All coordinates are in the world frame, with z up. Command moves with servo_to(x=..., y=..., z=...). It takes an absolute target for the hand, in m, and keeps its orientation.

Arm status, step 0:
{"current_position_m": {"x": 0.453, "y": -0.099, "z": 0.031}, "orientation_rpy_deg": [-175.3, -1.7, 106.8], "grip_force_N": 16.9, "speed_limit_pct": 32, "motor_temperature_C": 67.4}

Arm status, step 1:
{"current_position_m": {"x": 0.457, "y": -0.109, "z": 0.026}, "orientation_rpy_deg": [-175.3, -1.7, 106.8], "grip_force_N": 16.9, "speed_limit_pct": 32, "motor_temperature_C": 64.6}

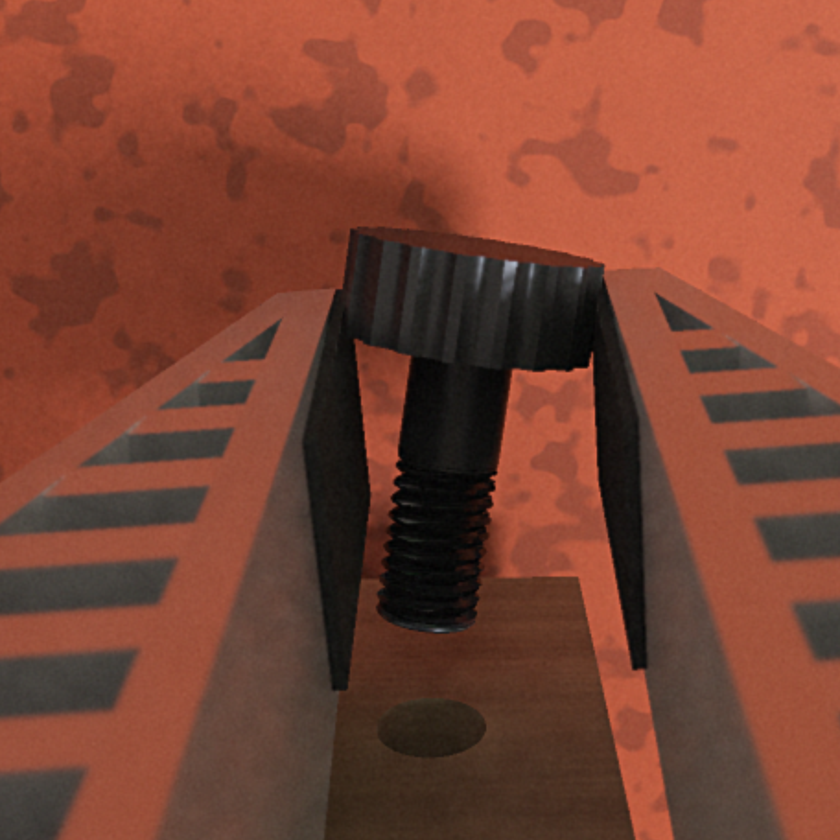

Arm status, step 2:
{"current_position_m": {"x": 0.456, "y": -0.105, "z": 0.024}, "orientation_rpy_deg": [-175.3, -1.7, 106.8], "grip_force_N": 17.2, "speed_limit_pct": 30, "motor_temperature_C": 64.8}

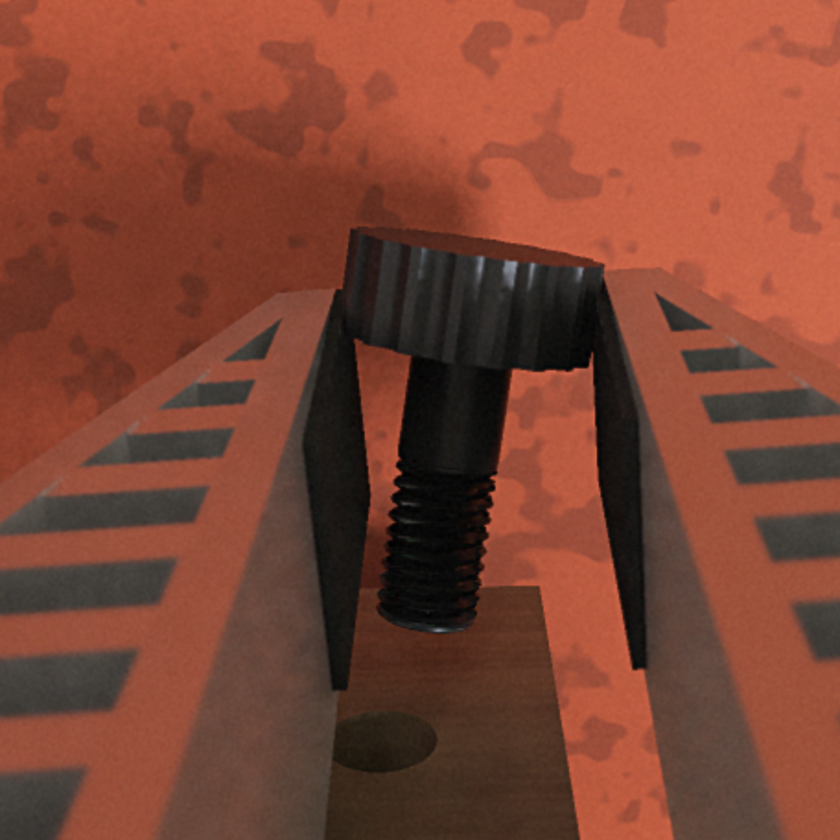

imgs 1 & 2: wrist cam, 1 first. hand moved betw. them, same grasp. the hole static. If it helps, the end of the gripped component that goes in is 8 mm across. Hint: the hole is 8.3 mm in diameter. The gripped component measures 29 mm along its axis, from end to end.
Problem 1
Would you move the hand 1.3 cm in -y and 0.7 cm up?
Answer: servo_to(x=0.456, y=-0.118, z=0.031)
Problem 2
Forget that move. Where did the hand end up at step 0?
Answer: {"x": 0.453, "y": -0.099, "z": 0.031}
